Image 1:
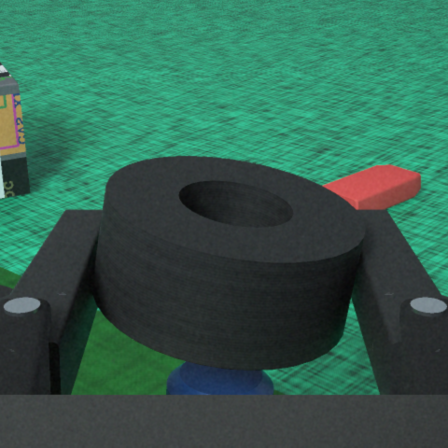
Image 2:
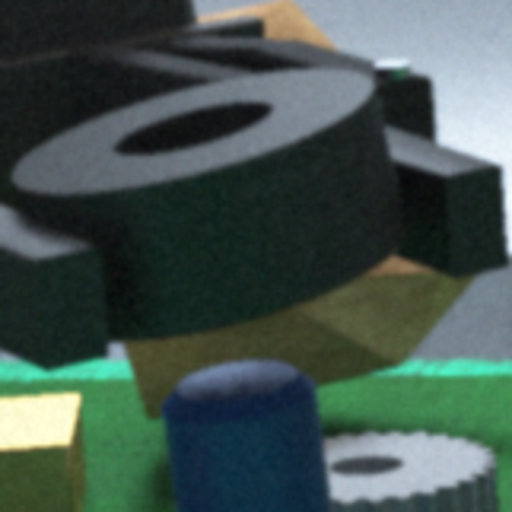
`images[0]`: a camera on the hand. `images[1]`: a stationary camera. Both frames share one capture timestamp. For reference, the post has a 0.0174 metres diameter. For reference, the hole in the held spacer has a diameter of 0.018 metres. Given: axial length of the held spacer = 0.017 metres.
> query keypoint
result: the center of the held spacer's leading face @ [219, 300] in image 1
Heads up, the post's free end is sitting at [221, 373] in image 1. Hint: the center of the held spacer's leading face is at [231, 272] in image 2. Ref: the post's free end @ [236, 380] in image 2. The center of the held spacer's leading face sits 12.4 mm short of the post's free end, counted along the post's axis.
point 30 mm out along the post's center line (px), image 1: [231, 197]
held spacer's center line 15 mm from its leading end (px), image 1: [234, 213]
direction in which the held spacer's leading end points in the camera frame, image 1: [-0.16, 0.95, 0.25]
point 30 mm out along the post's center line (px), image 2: [198, 119]
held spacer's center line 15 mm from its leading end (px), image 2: [197, 144]
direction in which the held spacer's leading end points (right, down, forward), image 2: [0.23, 0.95, 0.22]
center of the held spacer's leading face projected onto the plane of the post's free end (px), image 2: [246, 379]
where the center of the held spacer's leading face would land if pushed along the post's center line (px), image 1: [215, 371]
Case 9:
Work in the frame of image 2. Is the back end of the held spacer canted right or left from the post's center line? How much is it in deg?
left, 6°
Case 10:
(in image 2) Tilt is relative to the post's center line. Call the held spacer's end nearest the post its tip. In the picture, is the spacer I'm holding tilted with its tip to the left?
No
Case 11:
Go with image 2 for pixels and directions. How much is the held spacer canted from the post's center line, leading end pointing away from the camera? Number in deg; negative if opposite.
1
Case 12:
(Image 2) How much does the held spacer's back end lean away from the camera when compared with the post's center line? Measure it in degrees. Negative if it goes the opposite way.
-1
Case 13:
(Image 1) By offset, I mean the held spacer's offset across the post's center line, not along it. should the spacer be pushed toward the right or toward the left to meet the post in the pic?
toward the right
